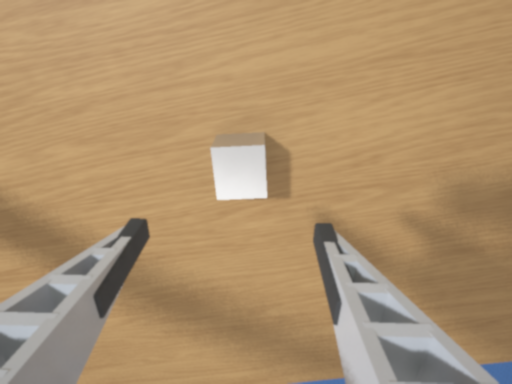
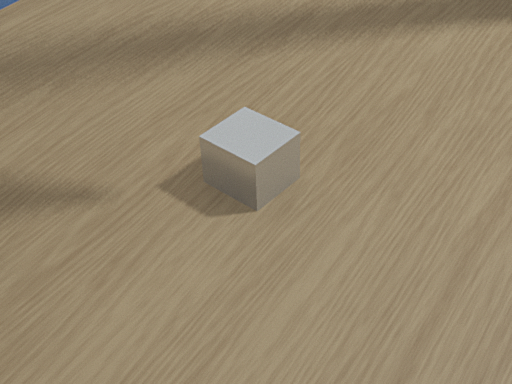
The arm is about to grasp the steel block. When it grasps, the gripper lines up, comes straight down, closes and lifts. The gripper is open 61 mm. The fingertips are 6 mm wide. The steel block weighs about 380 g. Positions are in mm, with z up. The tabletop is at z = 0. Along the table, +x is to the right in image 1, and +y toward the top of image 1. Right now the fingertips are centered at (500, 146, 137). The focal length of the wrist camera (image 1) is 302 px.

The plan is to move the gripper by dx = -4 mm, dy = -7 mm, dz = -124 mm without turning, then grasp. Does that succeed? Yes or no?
Yes

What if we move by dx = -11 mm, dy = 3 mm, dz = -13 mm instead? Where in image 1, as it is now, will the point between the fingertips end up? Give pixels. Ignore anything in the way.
(207, 206)

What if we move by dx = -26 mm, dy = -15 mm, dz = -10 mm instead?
(174, 246)

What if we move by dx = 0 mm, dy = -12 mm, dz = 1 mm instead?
(232, 256)
